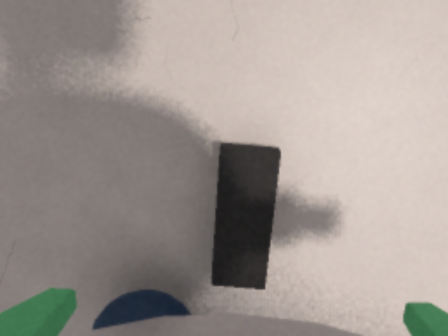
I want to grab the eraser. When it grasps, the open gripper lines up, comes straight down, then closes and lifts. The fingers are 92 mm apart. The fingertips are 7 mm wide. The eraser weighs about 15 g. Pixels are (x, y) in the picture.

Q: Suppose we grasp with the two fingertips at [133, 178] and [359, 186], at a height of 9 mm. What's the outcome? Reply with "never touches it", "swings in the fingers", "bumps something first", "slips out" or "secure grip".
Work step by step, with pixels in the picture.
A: Way in: clear.
The fingers overlap it by 4 mm from their tips.
Width at the pads: 23 mm
Once gripped, the pads press on it head-on.
Weight: about 15 g
Center of mass: [244, 218], 16 mm horizontally from the middle of where it's gripped
The pads can hold that.
Answer: secure grip
